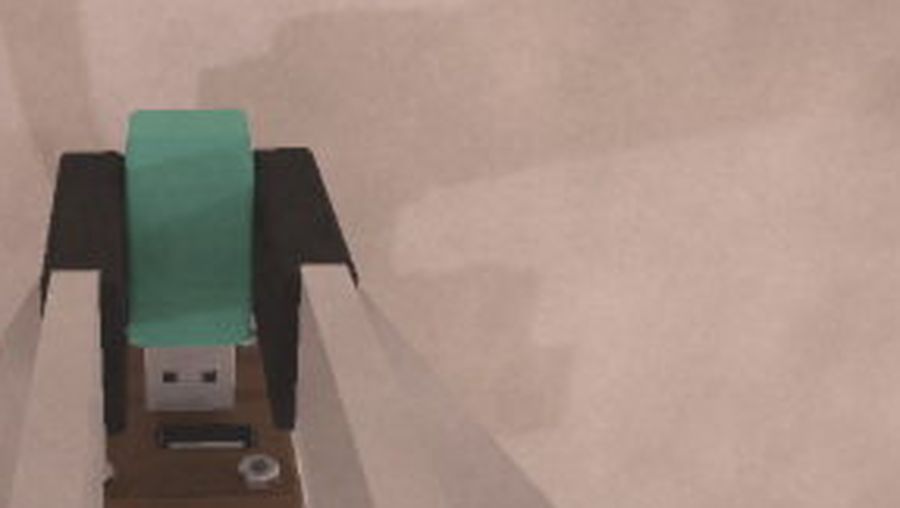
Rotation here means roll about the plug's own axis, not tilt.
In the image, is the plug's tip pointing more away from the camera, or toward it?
away
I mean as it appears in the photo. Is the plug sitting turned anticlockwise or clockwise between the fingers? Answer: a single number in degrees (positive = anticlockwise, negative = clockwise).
0
